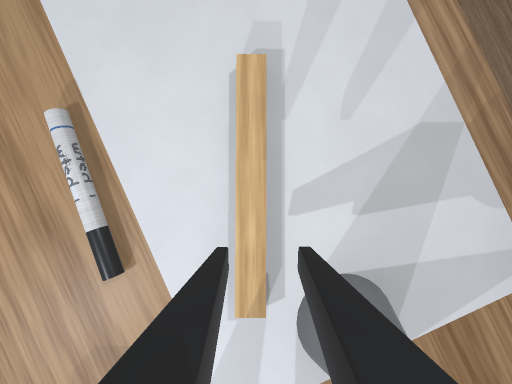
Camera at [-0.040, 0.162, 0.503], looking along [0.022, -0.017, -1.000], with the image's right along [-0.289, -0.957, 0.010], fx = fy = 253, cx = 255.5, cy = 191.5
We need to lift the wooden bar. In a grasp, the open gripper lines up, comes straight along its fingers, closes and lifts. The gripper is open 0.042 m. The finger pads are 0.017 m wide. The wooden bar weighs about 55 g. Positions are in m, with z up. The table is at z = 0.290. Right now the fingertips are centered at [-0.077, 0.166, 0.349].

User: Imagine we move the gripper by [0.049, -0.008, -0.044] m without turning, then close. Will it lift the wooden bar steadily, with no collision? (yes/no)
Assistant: yes
